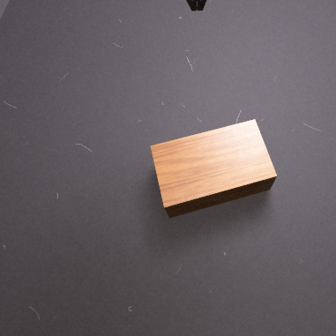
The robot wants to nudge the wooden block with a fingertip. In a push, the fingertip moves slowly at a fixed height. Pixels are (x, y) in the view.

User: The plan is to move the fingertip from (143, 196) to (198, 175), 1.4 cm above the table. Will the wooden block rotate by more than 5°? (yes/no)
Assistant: no
